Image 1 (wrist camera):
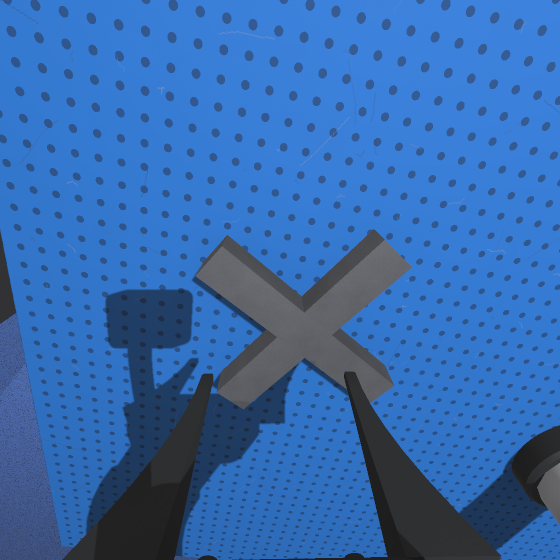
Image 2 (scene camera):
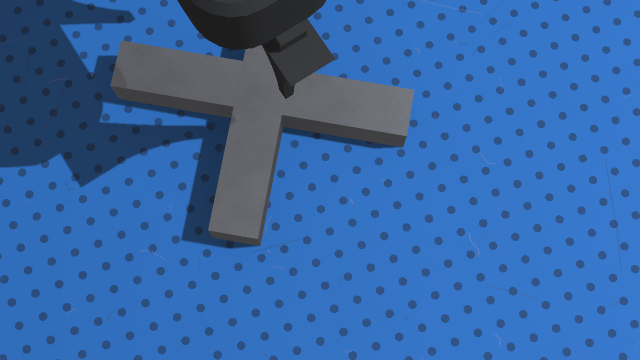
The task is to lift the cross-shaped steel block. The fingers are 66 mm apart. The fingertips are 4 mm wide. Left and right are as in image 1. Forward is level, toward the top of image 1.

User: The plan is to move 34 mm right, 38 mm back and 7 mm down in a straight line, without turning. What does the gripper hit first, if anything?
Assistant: Nothing
